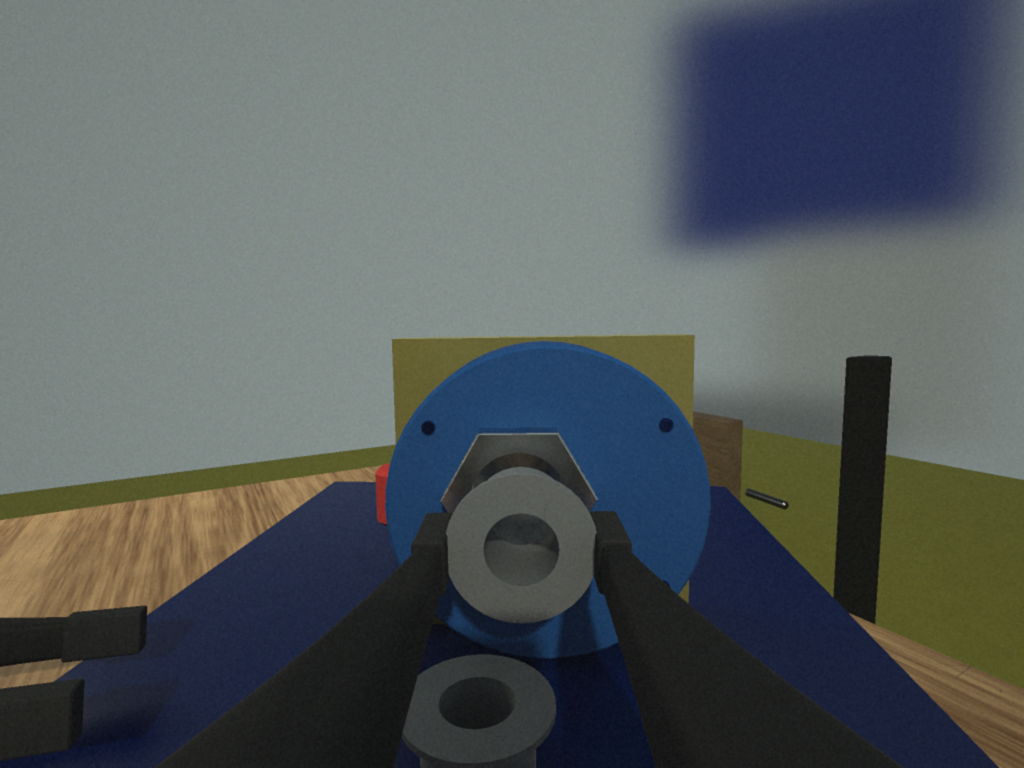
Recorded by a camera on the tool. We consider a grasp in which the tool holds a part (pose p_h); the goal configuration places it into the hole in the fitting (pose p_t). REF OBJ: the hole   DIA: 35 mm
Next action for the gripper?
It's lined up and straight, so push it straight in.

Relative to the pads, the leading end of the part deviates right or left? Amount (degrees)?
0°
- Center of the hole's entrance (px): [518, 500]
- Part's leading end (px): [520, 514]
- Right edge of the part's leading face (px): [569, 514]
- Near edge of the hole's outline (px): [518, 453]
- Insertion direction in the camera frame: [0.01, -0.11, 0.99]
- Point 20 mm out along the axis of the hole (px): [518, 520]
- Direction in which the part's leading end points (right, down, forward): [0.01, -0.11, 0.99]
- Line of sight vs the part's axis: 20°
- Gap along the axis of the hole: 13.9 mm
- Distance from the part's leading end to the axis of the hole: 0.7 mm
